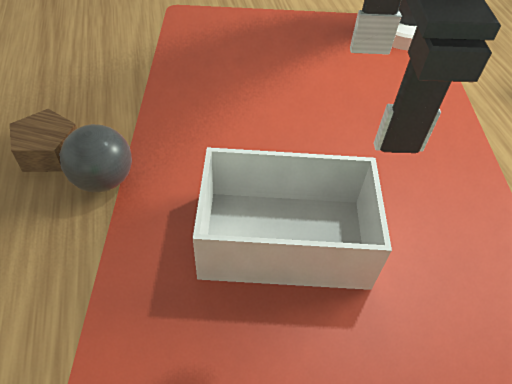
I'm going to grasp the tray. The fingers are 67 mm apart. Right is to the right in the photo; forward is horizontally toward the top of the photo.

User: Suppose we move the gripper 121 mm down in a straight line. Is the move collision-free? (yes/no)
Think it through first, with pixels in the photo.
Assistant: Path of the gripper's tip: [382, 94] to [336, 236]
Height above the table: 181 mm to 60 mm
Nothing is in the way.
Answer: yes
